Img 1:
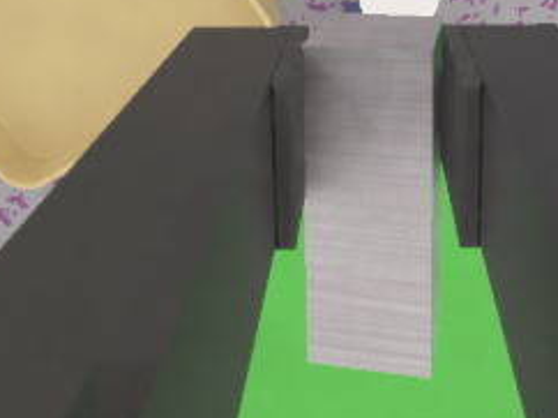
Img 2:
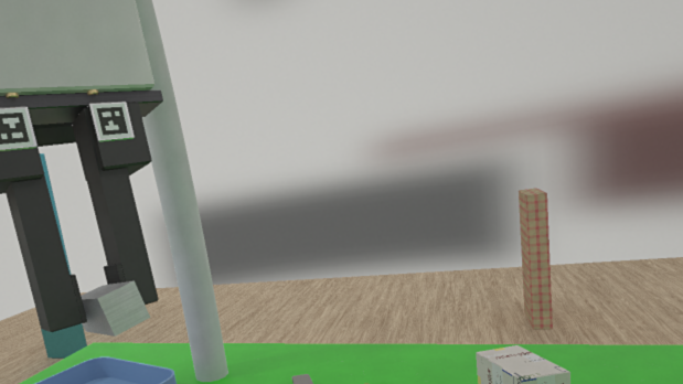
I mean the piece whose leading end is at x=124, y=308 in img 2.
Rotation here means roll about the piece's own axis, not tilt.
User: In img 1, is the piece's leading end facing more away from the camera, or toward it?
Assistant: Away
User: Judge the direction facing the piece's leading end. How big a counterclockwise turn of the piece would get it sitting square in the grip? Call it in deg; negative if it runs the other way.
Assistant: -11
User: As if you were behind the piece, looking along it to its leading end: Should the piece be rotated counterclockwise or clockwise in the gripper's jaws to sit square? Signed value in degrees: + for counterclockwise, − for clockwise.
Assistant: 11
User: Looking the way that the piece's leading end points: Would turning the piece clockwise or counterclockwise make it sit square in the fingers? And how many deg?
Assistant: Counterclockwise, 11°
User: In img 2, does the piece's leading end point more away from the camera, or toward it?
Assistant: Toward
